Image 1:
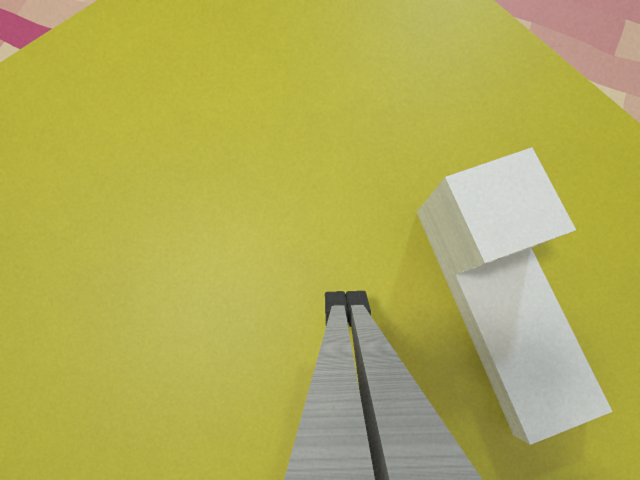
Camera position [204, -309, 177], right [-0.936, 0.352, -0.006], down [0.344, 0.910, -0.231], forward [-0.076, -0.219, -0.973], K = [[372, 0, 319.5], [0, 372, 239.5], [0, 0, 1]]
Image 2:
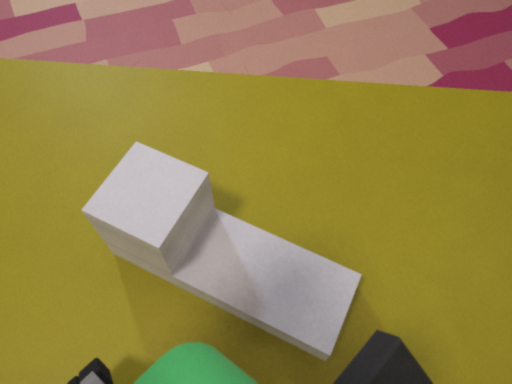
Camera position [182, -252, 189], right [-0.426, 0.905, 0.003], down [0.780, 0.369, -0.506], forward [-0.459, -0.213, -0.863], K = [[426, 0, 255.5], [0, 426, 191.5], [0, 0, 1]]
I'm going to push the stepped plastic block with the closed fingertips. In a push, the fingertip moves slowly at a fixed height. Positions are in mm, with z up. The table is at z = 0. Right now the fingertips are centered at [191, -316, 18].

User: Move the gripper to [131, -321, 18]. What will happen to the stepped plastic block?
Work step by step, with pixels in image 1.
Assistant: The push goes from [345, 299] to [468, 240].
In image 1, it goes mostly right.
The center of mass is at [499, 266].
The push's line passes above the center of mass.
Pushing right, above the center of mass, turns it clockwise.
Answer: It slides, and turns clockwise by about 15° (seen from above).

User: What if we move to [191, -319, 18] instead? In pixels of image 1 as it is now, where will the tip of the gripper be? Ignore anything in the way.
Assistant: [343, 293]
